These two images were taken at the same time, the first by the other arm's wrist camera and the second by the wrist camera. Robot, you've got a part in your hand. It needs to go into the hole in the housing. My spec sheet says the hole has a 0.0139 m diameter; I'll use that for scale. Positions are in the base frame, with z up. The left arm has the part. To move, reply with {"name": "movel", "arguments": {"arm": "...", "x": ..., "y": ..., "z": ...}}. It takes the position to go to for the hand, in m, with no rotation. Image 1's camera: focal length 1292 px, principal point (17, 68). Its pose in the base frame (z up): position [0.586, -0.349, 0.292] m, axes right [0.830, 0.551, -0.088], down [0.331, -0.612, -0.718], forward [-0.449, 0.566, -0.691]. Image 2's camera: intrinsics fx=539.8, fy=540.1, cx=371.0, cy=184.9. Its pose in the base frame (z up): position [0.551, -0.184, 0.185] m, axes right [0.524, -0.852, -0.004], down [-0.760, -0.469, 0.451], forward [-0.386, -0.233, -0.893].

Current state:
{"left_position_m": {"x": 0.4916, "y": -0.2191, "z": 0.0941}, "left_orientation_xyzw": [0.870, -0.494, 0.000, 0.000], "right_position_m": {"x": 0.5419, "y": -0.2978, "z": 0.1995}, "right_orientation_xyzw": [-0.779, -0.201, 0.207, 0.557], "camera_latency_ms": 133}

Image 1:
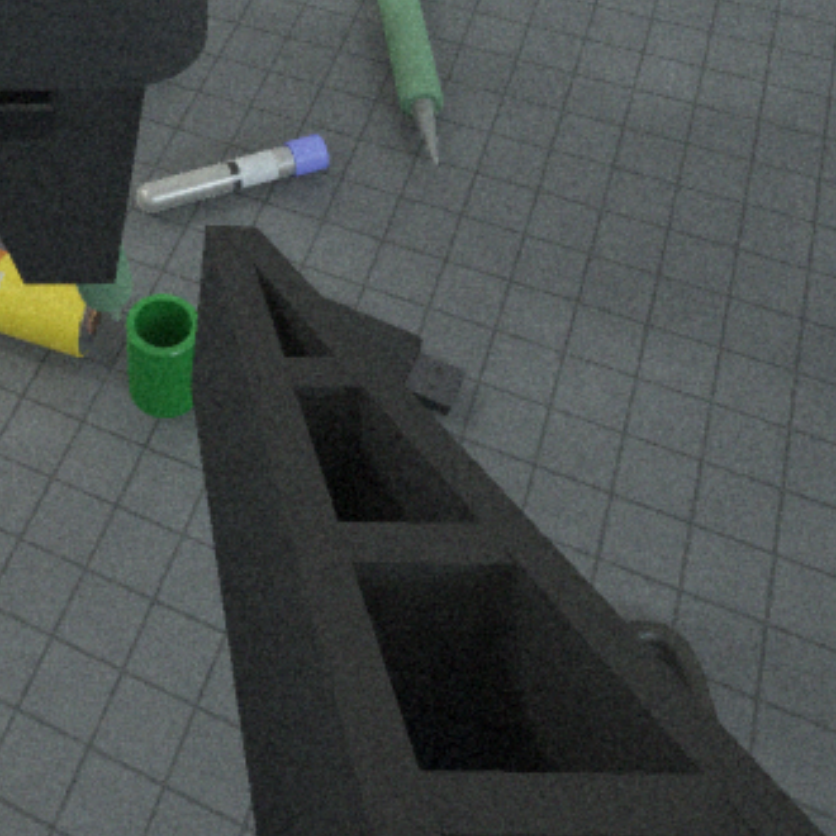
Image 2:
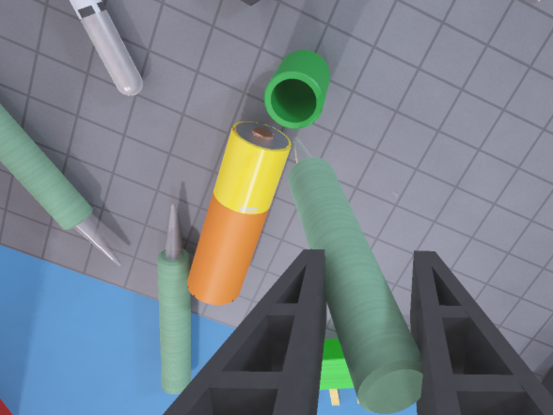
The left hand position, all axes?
{"x": 0.4916, "y": -0.2191, "z": 0.0941}
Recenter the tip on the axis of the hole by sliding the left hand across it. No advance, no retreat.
{"name": "movel", "arguments": {"arm": "left", "x": 0.5009, "y": -0.2130, "z": 0.0941}}
